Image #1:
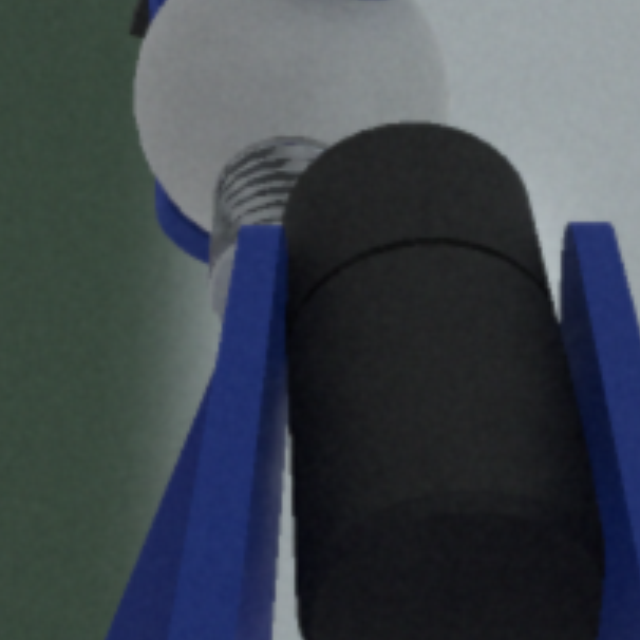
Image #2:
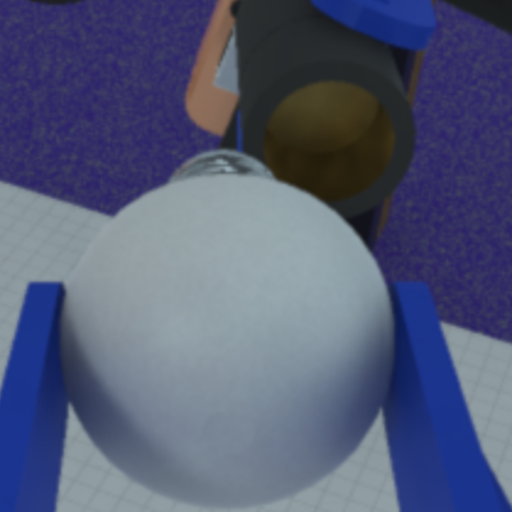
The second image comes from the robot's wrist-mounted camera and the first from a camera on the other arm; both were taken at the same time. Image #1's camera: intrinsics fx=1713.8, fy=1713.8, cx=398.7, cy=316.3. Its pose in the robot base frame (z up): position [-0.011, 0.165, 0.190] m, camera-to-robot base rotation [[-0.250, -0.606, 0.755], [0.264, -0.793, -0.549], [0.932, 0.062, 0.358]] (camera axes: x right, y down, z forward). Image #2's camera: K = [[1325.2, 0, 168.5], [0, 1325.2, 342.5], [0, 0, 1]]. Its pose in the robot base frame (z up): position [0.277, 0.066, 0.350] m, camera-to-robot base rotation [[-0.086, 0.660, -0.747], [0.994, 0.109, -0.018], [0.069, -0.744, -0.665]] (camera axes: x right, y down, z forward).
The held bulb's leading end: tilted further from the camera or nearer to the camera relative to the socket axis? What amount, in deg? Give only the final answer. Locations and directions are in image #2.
further, 3°
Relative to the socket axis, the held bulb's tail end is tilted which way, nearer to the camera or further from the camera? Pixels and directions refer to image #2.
nearer
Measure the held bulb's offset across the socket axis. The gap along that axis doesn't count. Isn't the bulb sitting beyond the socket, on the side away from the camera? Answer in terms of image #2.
Yes
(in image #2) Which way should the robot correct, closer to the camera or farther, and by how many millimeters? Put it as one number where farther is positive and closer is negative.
-5.0 mm
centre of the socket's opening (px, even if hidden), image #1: (407, 228)
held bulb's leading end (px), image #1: (288, 295)
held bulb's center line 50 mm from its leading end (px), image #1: (294, 53)
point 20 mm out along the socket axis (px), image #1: (391, 117)
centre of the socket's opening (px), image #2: (328, 143)
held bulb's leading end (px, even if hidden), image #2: (222, 203)
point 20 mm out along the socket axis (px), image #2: (341, 207)
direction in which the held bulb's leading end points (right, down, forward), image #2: [0.02, -0.49, 0.87]
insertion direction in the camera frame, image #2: [0.02, -0.53, 0.85]
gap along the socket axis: 4.9 mm
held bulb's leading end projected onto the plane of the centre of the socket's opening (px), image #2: (222, 188)
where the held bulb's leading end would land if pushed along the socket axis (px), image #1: (289, 325)
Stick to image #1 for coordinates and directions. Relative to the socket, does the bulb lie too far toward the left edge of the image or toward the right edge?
It lies too far toward the left edge.
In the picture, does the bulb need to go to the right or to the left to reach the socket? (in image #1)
It needs to go to the right.
